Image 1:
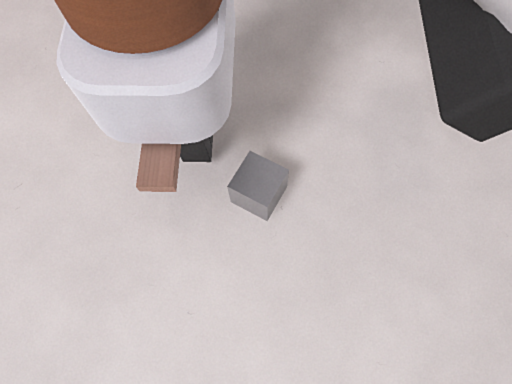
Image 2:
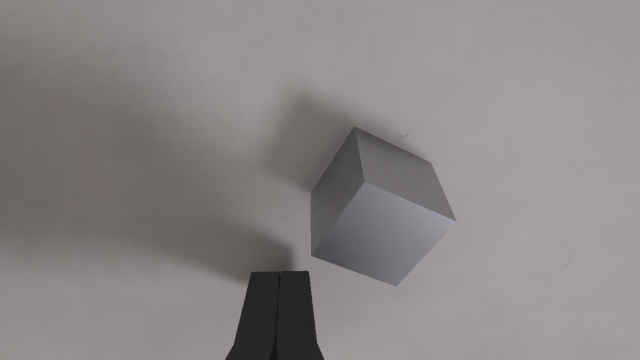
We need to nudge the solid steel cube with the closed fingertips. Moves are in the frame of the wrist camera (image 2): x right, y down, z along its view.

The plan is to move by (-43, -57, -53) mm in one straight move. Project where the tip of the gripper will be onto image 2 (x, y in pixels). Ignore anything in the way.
(34, 66)

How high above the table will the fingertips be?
17 mm

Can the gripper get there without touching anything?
Yes
